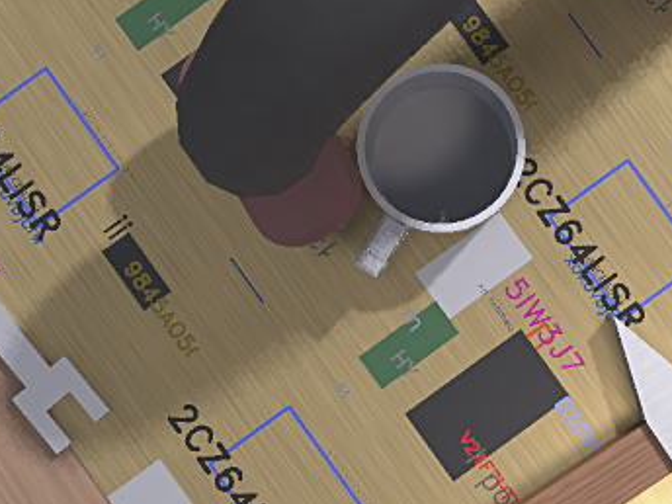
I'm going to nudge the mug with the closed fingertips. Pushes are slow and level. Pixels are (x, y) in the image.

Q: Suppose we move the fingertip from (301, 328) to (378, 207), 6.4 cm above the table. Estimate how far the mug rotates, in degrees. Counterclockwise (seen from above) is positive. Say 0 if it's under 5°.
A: 0
